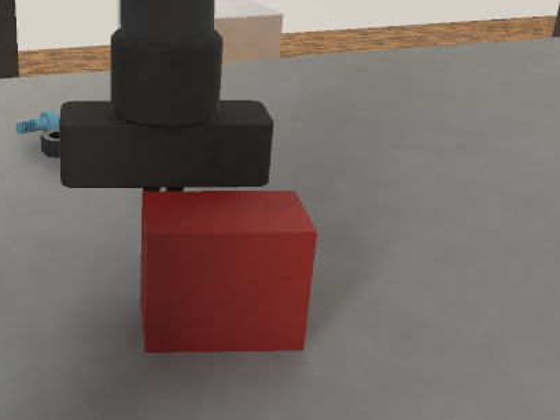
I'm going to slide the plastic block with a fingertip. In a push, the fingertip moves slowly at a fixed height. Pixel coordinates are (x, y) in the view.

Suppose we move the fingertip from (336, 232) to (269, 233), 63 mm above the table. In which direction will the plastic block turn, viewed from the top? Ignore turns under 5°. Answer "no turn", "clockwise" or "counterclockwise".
no turn
